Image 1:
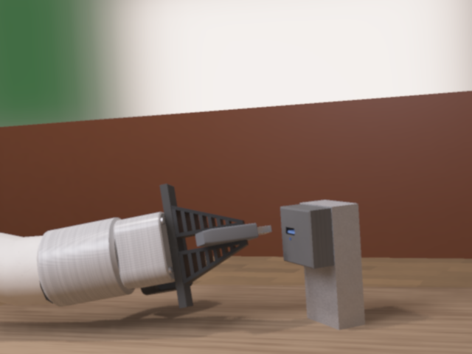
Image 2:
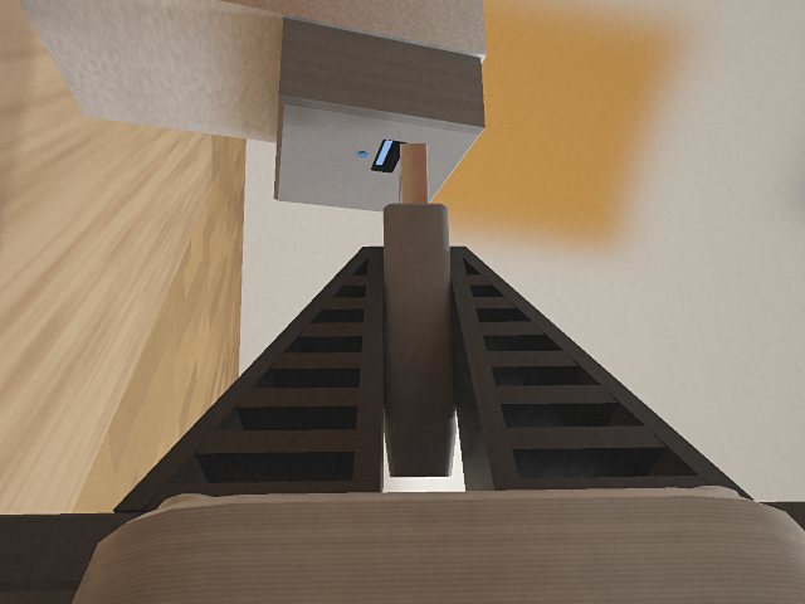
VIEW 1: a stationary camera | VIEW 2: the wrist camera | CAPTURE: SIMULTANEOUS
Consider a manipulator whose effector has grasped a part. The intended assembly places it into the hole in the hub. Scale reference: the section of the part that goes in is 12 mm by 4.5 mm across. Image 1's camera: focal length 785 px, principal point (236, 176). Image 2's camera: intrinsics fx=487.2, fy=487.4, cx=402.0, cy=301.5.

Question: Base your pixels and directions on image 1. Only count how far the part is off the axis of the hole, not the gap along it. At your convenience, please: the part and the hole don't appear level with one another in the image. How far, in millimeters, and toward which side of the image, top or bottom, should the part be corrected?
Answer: Toward the bottom, 3.0 mm

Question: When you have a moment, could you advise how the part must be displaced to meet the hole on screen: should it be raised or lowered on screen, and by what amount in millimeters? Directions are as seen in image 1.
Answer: Lowered, 3.0 mm

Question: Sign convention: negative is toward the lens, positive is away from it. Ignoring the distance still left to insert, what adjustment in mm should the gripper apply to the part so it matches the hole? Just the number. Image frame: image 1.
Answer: -14.8

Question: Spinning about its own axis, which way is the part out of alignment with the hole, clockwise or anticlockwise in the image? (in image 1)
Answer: It's out anticlockwise.

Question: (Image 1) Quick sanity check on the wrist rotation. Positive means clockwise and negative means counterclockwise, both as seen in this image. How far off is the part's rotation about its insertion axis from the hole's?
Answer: -14°
